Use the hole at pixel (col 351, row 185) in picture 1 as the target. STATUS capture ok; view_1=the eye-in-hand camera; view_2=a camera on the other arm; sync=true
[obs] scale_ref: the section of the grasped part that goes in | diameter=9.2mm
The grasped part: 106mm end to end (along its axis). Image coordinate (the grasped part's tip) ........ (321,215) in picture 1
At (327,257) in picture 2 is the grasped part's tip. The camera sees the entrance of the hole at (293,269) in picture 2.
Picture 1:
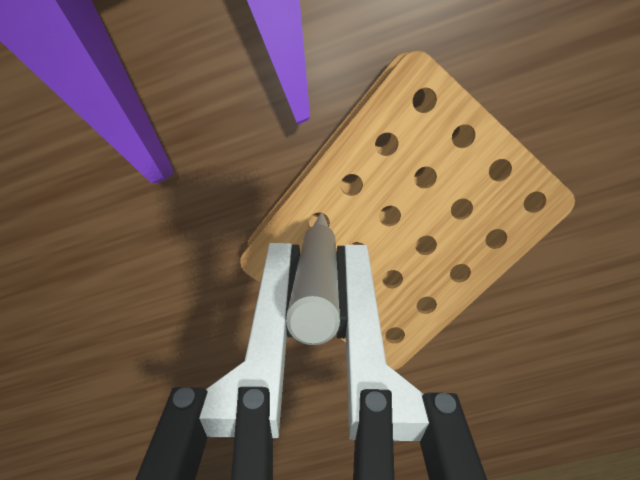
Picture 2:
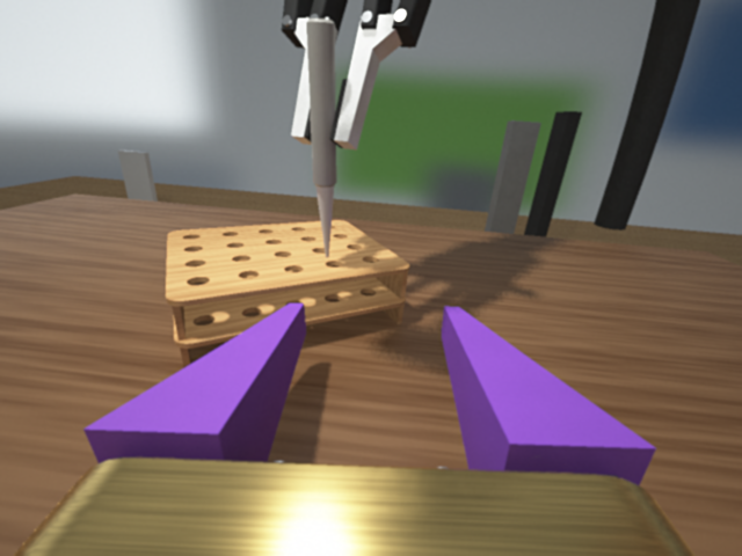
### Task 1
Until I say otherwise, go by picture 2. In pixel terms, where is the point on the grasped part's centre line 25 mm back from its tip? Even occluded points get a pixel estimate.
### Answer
(325,214)
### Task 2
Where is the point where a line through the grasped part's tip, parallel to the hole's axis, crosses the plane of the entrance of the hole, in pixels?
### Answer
(327,266)
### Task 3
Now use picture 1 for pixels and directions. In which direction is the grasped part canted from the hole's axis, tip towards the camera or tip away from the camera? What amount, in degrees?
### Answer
7° away
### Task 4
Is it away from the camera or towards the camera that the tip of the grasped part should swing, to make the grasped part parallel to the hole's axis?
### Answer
towards
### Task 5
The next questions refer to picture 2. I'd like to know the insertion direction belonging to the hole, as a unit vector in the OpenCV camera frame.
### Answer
[-0.07, 0.91, 0.41]
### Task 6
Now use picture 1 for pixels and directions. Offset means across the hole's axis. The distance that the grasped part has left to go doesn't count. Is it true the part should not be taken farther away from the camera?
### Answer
Yes
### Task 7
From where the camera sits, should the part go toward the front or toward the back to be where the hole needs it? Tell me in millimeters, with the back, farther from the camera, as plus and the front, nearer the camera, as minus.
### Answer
-10.8 mm
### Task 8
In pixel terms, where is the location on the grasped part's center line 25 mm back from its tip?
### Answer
(320,228)
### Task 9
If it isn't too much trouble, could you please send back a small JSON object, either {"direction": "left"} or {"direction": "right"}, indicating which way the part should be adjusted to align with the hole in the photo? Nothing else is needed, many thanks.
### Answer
{"direction": "right"}
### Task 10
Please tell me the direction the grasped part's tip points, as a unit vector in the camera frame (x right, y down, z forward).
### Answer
[0.02, -0.27, 0.96]
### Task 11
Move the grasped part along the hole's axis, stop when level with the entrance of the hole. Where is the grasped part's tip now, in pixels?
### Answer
(321,211)
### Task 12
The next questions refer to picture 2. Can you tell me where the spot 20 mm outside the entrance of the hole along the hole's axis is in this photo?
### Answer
(292,233)
